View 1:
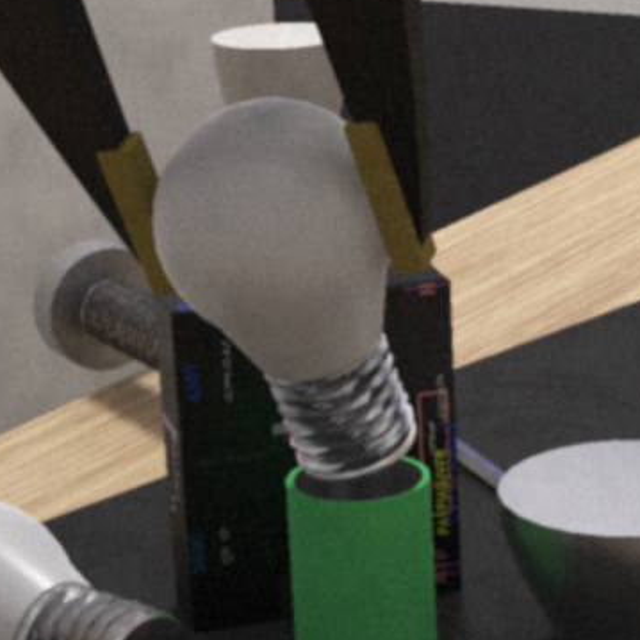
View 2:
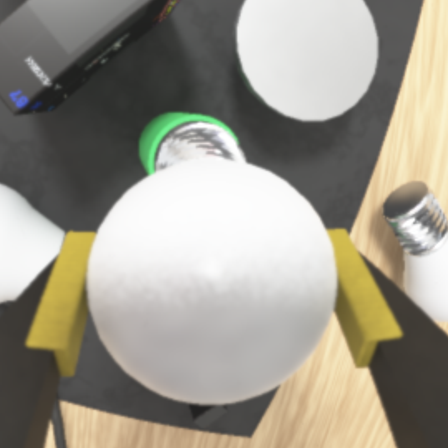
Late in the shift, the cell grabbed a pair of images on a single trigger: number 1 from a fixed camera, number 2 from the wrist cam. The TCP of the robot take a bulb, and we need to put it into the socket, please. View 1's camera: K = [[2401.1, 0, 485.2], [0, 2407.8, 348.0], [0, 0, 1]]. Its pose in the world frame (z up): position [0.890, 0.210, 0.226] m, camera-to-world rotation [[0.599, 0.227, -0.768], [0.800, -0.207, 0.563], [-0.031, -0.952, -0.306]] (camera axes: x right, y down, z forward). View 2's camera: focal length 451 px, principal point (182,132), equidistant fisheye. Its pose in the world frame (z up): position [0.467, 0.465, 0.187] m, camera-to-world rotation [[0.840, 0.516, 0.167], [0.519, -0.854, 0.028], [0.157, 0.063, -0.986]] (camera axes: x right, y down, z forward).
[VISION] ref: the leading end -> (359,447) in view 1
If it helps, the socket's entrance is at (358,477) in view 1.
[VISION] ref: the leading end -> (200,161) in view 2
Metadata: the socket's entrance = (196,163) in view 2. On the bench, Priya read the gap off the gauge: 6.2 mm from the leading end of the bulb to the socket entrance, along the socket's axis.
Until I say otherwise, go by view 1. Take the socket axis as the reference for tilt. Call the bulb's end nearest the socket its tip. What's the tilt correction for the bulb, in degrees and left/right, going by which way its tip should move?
15° left
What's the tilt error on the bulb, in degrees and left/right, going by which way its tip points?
15° right
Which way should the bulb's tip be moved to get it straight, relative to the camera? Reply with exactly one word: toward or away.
toward
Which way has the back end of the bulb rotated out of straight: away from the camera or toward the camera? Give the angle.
Toward the camera, 12°
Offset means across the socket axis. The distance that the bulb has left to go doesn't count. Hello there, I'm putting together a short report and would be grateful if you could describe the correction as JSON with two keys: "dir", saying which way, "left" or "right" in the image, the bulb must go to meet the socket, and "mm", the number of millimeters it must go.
{"dir": "left", "mm": 0.6}
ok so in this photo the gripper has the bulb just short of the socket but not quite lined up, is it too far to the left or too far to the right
too far to the right
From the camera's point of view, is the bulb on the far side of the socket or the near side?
The far side
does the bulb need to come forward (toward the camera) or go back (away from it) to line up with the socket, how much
forward, 1.1 mm
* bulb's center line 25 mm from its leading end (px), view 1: (322,347)
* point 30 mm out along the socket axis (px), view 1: (351,339)
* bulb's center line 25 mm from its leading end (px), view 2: (204,203)
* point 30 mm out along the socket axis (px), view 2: (218,178)
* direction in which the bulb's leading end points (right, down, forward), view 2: [-0.01, -0.36, 0.93]
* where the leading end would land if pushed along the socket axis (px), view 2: (196,158)
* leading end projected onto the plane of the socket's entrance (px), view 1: (361,475)
